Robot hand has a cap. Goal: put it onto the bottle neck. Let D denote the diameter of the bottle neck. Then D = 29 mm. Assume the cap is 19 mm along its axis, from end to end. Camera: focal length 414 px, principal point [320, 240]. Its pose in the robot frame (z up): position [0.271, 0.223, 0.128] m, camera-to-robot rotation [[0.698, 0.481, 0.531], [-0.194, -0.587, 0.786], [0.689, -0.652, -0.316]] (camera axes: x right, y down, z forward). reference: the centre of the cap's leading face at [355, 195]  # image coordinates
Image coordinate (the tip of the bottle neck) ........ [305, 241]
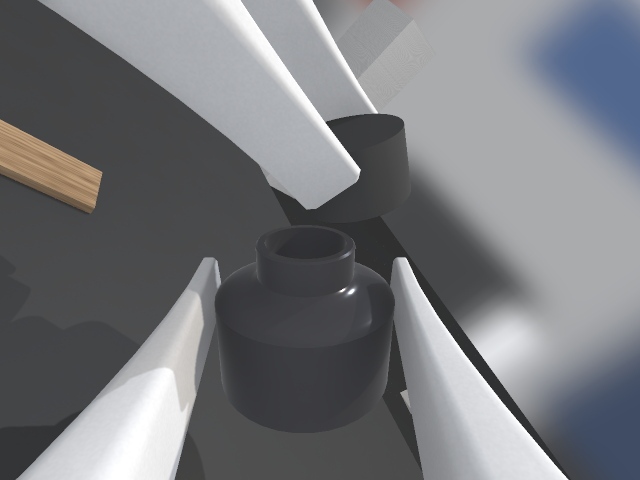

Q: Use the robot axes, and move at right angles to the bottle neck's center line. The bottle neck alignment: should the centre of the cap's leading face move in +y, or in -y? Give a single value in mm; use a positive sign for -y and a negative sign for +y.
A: 3.5

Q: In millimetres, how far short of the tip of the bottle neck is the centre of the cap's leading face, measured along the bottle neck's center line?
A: 12.1 mm

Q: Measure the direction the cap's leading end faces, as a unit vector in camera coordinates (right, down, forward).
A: [0.21, 0.84, 0.50]

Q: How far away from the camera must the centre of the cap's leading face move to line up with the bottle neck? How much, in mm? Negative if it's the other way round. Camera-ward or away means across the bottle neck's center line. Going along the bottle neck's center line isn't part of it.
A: -7.2

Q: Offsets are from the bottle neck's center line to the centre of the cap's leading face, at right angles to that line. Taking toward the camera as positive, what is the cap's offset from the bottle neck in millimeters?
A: -7.2 mm

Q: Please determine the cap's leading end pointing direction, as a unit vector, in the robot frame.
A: [0.81, -0.14, -0.56]

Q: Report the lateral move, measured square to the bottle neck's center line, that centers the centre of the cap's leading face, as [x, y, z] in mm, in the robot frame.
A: [-12.3, -3.5, -9.5]

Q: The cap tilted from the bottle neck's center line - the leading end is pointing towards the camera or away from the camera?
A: away

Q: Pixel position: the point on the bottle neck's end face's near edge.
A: [302, 262]

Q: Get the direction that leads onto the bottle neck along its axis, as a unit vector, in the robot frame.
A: [0.64, -0.24, -0.73]

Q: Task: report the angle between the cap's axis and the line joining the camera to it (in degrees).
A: 65

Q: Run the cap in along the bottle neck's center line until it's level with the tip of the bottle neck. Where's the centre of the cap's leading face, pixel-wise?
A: [353, 233]

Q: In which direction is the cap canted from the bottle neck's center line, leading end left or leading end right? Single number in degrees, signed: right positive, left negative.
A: 13

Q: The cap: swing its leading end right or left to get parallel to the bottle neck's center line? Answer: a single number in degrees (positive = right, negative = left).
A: -13

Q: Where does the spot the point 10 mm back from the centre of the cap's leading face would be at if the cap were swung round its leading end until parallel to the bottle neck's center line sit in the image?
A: [357, 162]
